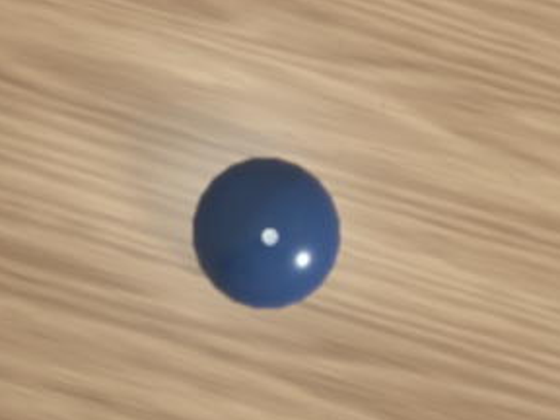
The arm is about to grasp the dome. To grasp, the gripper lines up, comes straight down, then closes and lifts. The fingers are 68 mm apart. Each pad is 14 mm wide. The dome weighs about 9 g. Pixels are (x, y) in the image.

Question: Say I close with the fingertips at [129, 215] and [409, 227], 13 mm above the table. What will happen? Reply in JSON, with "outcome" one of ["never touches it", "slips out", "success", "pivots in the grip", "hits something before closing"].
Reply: {"outcome": "slips out"}
